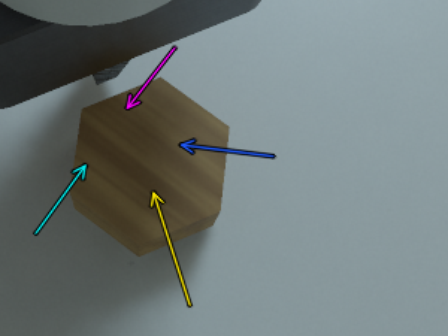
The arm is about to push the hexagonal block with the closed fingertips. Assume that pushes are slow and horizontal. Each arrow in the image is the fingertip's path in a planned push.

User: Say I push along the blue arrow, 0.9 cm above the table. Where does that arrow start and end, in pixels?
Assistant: From (273, 156) to (181, 144)

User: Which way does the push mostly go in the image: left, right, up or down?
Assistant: left

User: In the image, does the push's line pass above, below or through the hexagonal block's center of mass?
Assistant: Above it

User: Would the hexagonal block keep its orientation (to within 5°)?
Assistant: No.
